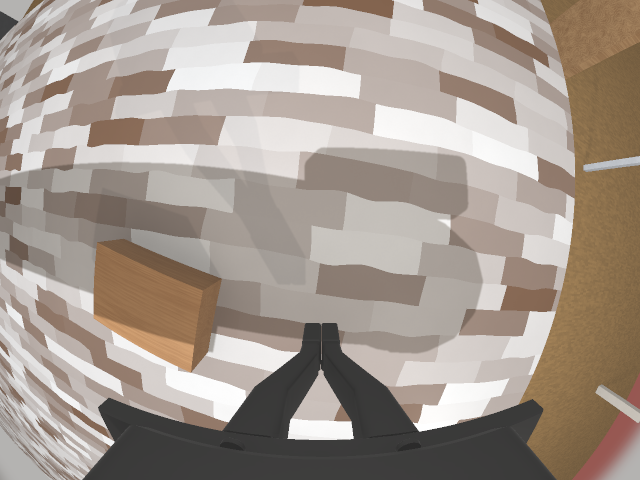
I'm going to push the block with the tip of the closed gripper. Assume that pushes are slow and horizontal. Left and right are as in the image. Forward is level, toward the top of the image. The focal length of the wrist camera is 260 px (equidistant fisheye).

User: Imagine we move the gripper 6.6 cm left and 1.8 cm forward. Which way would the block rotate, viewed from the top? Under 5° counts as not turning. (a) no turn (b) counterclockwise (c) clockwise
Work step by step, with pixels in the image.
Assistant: The push goes from [321, 337] to [182, 293].
In the image, it goes mostly left.
The center of mass is at [150, 301]. Projected to the push's height, it's at [142, 305].
The push's line passes above the center of mass.
Pushing left, above the center of mass, turns it counterclockwise.
Answer: b

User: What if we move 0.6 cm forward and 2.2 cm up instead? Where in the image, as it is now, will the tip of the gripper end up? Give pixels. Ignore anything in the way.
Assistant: [321, 347]

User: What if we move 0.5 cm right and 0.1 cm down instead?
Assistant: [333, 336]
